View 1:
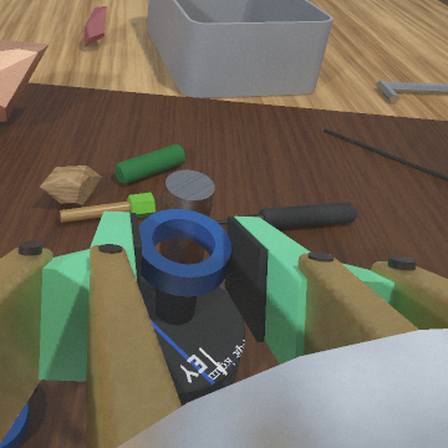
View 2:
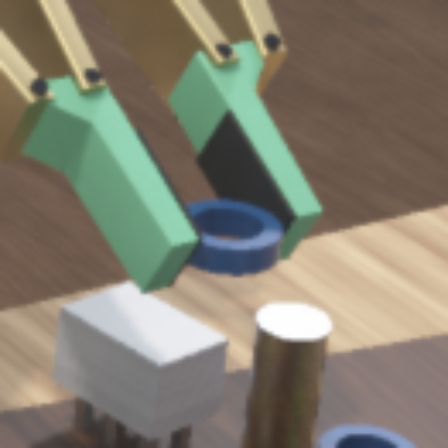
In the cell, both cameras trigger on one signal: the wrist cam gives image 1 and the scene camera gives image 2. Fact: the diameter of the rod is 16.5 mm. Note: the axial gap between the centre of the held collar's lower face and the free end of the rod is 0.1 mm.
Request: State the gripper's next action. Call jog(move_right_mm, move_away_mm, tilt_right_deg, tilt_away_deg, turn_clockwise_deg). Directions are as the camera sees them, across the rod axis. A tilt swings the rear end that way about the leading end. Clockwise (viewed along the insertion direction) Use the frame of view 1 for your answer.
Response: jog(-0.2, 34.9, 0, 0, 0)
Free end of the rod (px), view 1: (190, 184)
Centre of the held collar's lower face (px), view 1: (180, 259)
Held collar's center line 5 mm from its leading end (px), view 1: (182, 246)
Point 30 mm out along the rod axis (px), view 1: (200, 107)
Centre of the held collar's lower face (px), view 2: (224, 251)
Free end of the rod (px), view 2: (294, 321)
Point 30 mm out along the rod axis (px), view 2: (310, 203)
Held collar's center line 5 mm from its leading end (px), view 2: (227, 232)
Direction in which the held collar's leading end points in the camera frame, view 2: [-0.05, 0.90, 0.43]
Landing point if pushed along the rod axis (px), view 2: (224, 252)
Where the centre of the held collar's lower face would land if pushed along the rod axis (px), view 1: (180, 260)
